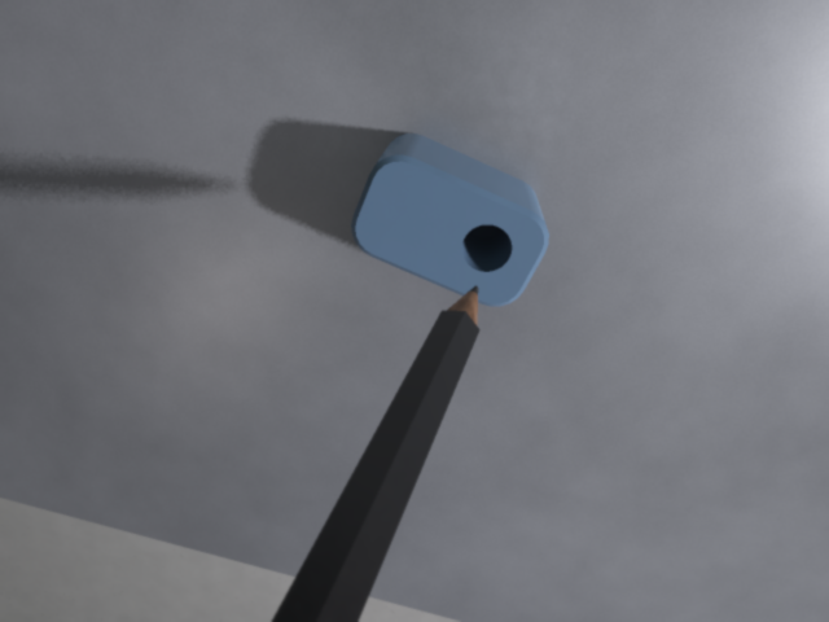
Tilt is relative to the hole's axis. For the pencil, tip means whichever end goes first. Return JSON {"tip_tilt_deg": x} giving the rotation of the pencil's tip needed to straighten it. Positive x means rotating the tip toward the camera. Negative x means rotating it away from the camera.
{"tip_tilt_deg": -4}
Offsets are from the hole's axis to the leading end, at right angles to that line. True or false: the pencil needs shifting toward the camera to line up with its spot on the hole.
False
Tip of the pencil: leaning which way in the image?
Right
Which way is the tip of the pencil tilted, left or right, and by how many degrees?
Right, 12 degrees
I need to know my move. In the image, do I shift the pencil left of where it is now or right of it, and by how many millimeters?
Right of it, 3.0 mm
